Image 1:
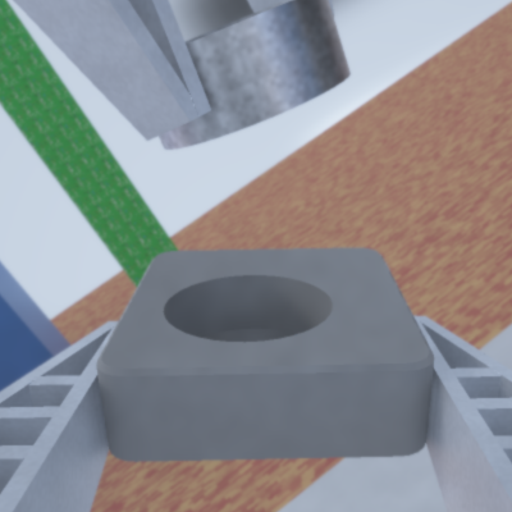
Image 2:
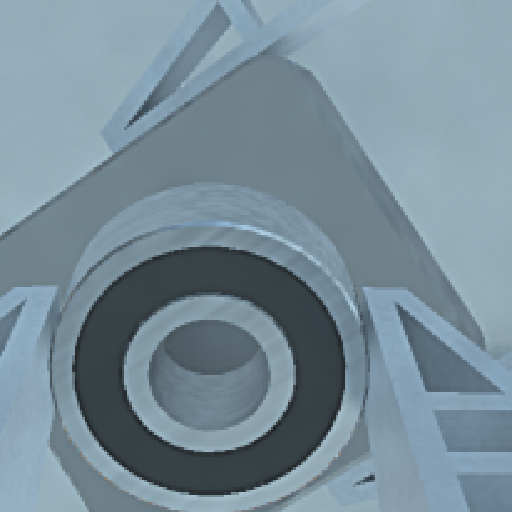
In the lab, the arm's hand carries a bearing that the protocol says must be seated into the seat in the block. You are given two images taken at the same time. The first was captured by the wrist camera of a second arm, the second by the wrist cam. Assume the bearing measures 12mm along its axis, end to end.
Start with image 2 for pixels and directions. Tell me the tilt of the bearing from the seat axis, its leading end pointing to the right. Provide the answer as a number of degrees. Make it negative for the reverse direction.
-12

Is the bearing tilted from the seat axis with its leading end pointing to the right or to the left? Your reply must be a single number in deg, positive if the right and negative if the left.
-12

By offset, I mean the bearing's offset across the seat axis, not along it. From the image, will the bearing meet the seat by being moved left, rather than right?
Yes

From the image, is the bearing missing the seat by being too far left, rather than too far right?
No

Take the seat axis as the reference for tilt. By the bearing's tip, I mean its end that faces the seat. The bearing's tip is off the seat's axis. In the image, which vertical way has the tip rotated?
Up

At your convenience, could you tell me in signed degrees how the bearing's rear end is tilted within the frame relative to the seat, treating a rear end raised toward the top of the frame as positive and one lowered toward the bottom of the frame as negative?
-15°

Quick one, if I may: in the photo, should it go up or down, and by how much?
Down, 5.3 mm

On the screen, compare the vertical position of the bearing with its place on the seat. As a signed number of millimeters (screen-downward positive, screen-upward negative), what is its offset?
-5.3 mm
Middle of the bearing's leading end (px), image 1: (255, 109)
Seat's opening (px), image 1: (248, 304)
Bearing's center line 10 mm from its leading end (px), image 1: (230, 41)
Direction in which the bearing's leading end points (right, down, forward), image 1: [0.35, 0.84, 0.41]
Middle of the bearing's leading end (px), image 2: (211, 324)
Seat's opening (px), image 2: (246, 328)
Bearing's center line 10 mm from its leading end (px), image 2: (209, 366)
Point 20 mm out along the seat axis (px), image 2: (210, 353)
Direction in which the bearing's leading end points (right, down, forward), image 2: [0.00, -0.35, 0.94]
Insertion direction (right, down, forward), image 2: [0.22, -0.09, 0.97]
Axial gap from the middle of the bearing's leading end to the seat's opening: 34.3 mm
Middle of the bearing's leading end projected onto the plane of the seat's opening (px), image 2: (274, 288)
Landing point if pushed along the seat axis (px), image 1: (261, 317)
